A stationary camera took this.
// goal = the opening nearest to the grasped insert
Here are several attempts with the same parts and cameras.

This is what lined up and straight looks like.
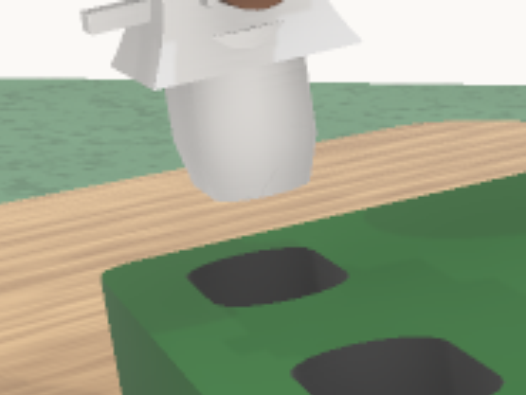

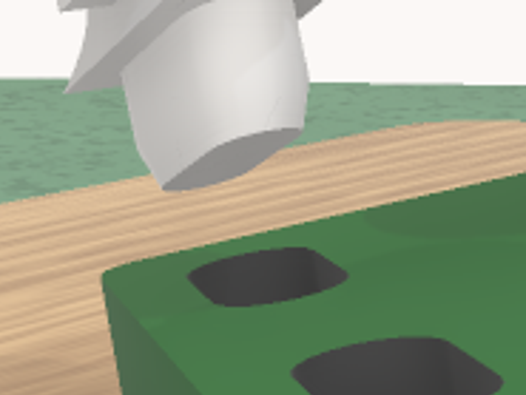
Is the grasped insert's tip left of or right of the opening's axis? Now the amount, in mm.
left, 1 mm

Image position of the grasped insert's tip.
(230, 161)

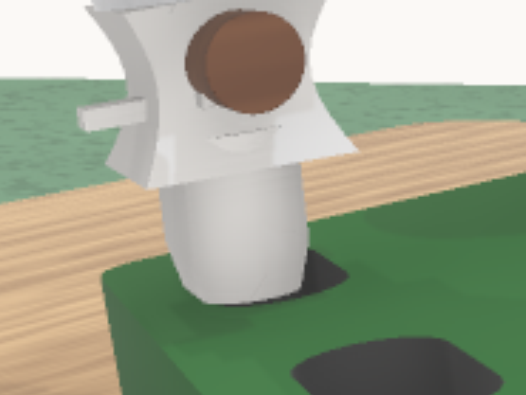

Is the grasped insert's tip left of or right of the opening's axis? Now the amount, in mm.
left, 2 mm

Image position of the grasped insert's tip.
(240, 285)

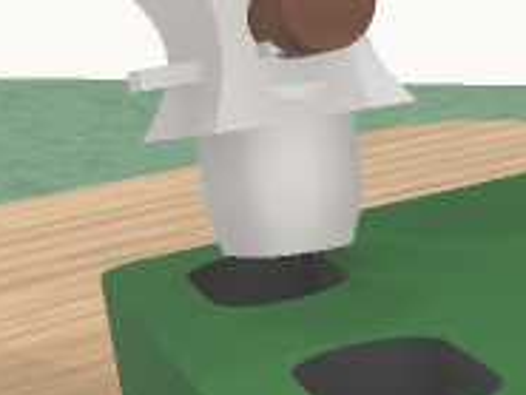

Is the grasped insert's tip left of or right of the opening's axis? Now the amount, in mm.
right, 2 mm

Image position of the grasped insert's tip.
(286, 249)

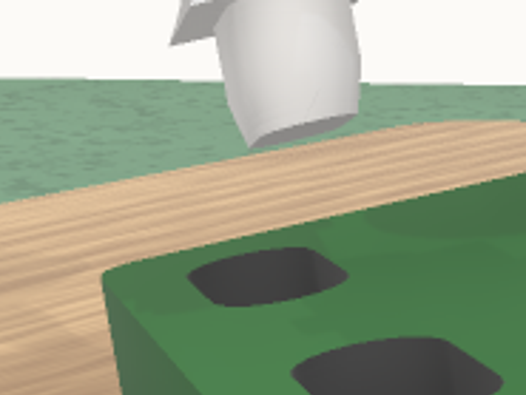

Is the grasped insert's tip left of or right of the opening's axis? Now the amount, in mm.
right, 5 mm

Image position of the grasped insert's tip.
(301, 131)

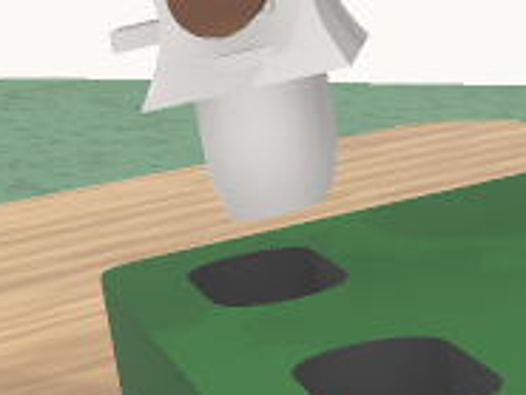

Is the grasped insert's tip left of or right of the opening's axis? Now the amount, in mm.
right, 3 mm

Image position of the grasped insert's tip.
(282, 198)
